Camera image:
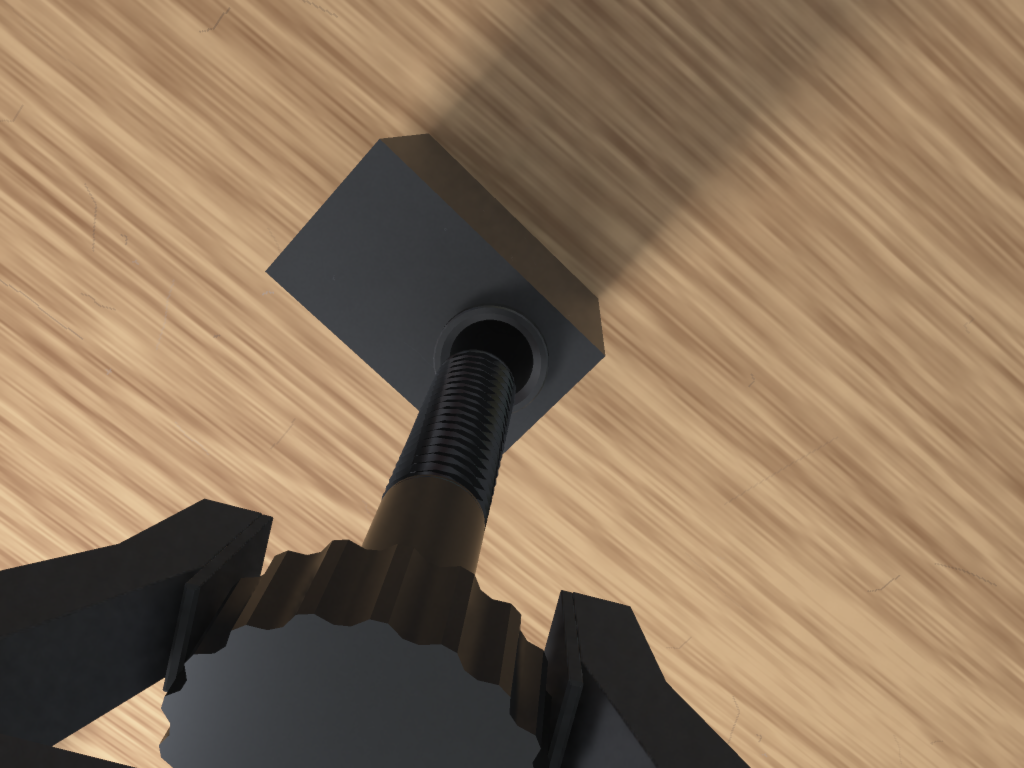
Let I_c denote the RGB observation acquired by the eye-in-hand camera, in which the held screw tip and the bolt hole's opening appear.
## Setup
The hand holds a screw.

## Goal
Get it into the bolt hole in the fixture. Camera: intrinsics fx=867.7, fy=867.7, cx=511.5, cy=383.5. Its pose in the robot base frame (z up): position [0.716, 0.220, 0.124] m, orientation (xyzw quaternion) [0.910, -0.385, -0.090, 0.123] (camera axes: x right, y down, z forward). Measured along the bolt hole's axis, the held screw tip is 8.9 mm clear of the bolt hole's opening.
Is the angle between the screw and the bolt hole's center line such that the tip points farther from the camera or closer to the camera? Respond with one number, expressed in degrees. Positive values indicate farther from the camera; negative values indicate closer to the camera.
-8

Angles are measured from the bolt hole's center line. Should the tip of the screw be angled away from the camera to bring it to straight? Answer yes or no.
yes

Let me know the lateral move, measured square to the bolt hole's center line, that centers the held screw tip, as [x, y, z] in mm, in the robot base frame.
[4.3, 0.2, 0.0]

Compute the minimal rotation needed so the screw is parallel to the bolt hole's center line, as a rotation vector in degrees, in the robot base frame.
[-4, 6, 0]

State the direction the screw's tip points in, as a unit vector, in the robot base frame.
[0.11, 0.07, -0.99]

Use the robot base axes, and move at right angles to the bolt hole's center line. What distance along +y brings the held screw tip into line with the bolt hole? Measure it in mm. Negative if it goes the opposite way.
0.2

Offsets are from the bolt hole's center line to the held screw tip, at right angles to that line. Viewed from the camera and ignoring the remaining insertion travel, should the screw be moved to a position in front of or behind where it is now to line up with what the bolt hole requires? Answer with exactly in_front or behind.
in_front
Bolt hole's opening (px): [490, 362]
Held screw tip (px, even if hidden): [475, 385]
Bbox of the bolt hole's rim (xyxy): [448, 321, 532, 402]
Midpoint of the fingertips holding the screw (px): [407, 595]
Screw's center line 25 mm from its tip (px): [459, 434]
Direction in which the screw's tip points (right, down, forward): [0.10, -0.41, 0.91]
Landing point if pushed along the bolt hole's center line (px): [479, 375]
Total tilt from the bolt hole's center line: 8 deg
